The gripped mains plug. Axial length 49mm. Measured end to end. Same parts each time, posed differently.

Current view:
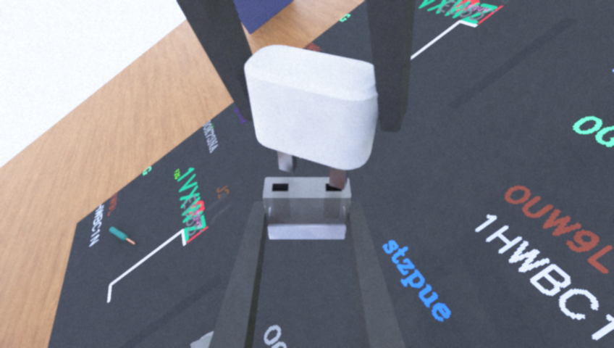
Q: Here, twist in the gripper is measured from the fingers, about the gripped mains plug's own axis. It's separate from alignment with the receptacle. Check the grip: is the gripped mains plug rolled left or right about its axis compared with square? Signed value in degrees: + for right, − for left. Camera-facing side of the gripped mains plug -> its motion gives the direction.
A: 0.1
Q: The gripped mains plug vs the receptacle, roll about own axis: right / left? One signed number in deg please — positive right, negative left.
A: -23.5

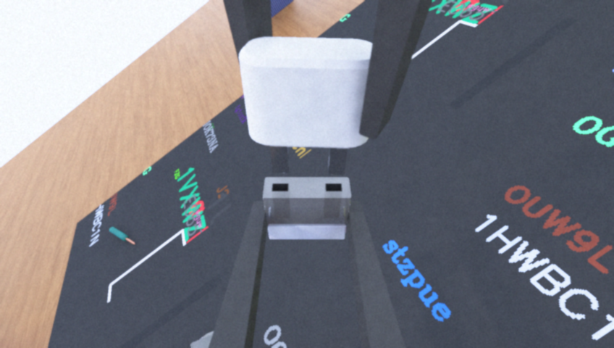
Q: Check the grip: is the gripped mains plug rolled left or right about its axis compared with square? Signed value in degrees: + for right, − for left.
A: 30.9
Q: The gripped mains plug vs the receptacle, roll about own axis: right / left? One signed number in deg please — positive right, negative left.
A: -1.8

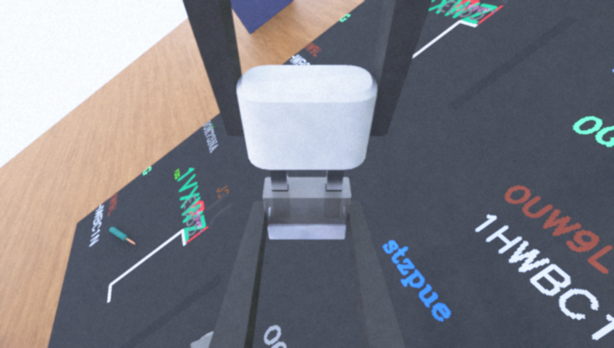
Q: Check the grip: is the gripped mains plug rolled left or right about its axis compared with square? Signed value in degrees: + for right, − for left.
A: 0.0
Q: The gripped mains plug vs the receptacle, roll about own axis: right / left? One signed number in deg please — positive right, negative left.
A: 0.0

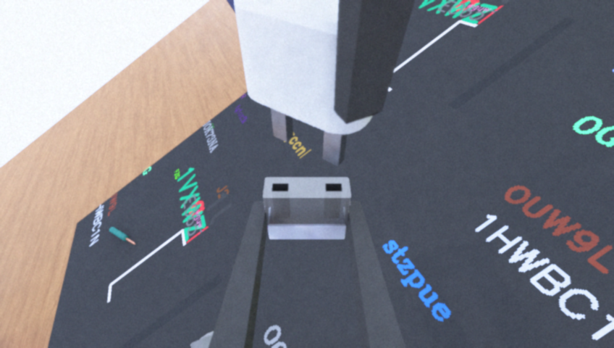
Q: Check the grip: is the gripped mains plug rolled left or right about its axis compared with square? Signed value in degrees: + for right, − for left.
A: 28.3
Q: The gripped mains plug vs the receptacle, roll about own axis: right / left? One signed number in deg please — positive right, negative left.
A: -35.0

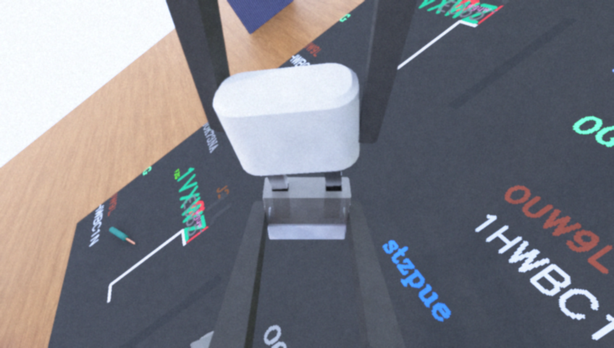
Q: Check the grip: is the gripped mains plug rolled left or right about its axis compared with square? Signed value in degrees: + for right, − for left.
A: 5.8
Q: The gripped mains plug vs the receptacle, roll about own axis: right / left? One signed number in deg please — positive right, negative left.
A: -2.0

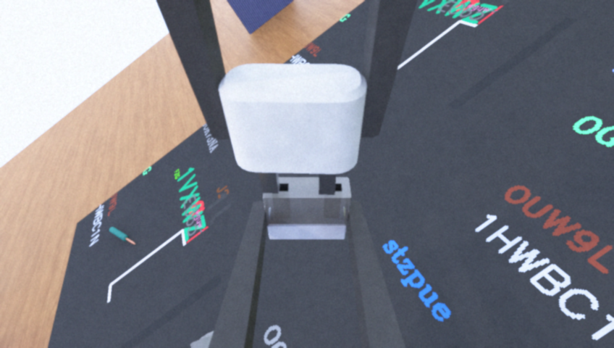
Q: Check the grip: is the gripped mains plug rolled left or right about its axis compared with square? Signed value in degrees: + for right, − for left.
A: -3.0
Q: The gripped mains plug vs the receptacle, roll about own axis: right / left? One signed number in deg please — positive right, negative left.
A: -3.0

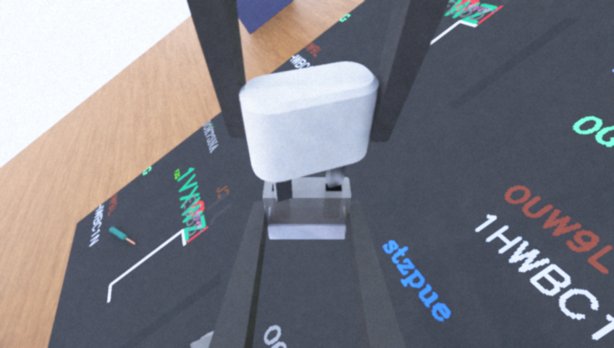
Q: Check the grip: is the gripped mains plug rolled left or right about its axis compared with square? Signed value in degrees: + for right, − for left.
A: 19.6
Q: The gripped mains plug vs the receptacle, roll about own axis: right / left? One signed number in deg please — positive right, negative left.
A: 19.7

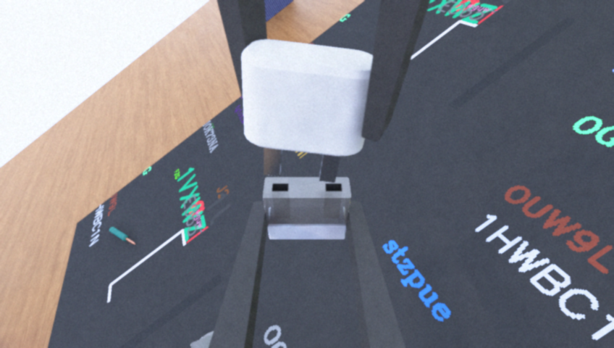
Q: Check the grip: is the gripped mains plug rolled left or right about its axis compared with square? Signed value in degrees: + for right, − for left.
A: 25.7
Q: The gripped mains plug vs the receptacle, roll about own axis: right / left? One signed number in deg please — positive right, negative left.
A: -3.6
